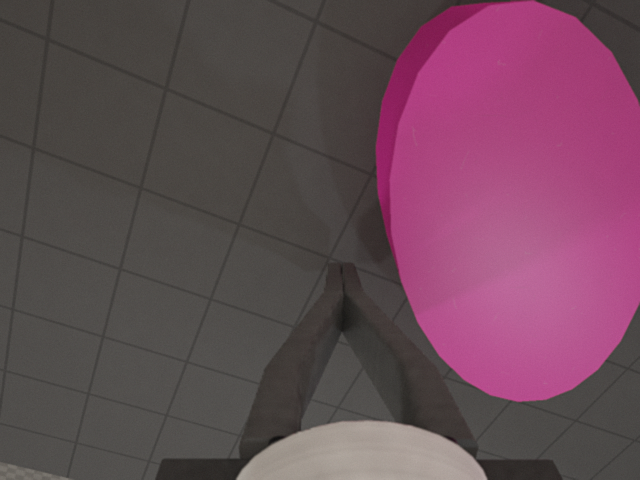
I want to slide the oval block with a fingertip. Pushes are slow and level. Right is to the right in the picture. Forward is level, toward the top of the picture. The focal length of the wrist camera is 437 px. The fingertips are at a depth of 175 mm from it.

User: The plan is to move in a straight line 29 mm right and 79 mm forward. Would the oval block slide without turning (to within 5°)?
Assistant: No

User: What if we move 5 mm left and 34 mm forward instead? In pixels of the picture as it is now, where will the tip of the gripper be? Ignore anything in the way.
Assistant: (328, 207)
